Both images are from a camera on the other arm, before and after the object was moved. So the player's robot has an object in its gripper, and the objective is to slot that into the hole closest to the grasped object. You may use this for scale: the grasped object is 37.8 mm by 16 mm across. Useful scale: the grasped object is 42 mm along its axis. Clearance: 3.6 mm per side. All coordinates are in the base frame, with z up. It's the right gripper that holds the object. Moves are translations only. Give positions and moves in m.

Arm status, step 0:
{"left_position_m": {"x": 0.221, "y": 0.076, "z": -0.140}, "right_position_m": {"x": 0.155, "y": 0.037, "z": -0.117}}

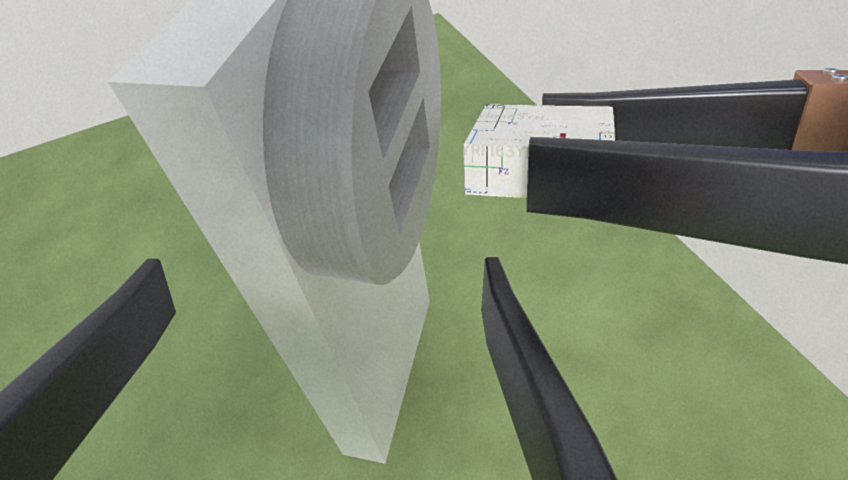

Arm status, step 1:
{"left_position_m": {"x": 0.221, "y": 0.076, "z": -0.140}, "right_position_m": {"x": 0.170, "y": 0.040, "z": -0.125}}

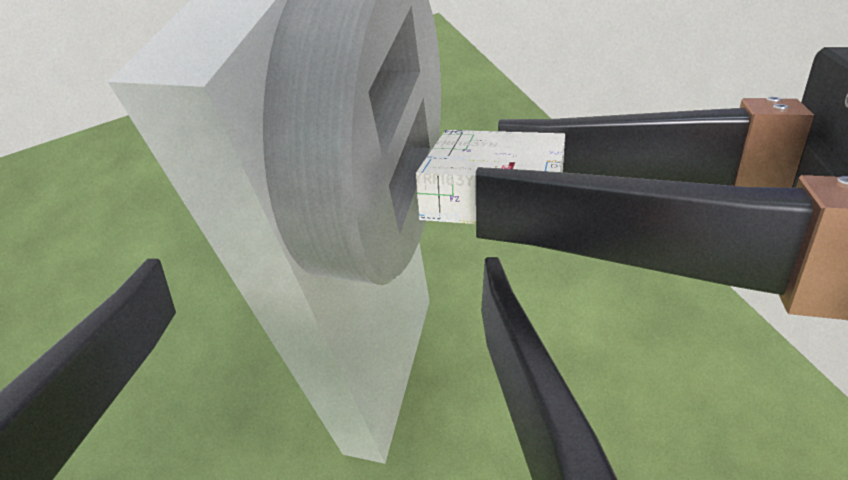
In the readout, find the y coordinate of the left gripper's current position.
0.076
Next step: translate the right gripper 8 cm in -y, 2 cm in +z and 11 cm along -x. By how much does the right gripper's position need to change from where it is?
{"x": -0.110, "y": -0.080, "z": 0.020}
